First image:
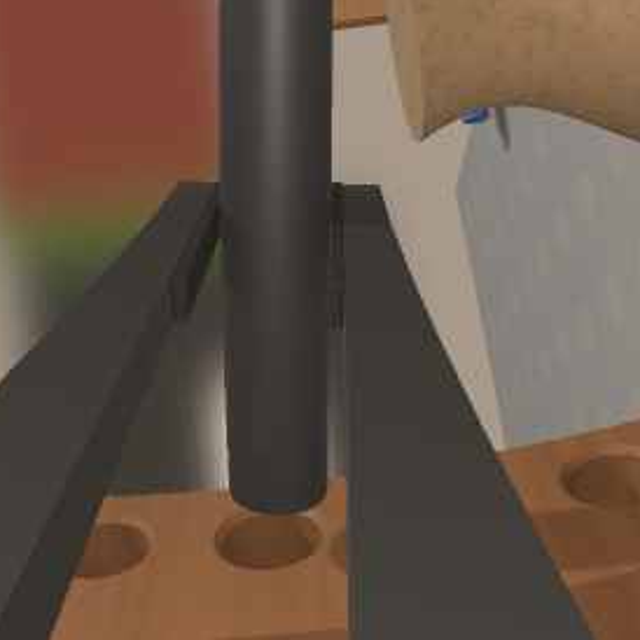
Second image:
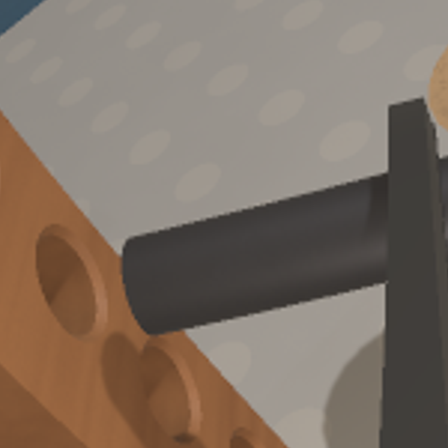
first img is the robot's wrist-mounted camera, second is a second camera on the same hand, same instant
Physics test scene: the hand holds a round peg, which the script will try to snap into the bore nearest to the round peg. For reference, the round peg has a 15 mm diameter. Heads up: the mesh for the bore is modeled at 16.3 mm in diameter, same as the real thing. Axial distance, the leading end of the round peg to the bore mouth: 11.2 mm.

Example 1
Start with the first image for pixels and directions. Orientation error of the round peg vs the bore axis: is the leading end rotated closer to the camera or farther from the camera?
farther
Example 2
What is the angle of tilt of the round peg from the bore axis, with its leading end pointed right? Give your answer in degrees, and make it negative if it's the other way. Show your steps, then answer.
Leading end at (278, 487)
50 mm back along its center line: (275, 176)
If it were straight, that would be at (223, 178)
The difference has a component of 51.0 px right
At about 7.4 px/mm, that's 51.0 / 7.4 = 6.9 mm
Its rear end leans asin(6.9 / 50) = 8° that way, so its leading end points left
Final answer: -8
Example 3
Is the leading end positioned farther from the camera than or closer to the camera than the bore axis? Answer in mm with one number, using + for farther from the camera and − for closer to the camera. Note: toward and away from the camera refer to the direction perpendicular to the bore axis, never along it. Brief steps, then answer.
The first image: leading end at (278, 487), bore at (270, 534)
The second image: leading end at (143, 286), bore at (72, 282)
Let g be the gap along the axis, d the offset away from the first image's camera, and s the offset to the right in the first image
s ≈ 2.6 mm
In the first image it looks 7.1 mm out along the axis: 0.8 g + 0.6 d - 0.01 s = 7.1
In the second image it looks 4.1 mm across the axis (down is positive): -0.71 d + 0.7 s = 4.1
Solving: g = 11.3 mm, d = -3.2 mm
Final answer: -3.2
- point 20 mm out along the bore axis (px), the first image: (250, 433)
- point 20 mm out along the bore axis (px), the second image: (185, 240)
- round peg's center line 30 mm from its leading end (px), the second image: (337, 240)
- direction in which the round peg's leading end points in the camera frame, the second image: [-0.96, 0.27, 0.11]
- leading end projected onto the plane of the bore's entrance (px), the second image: (81, 308)
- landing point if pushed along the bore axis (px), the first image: (289, 542)
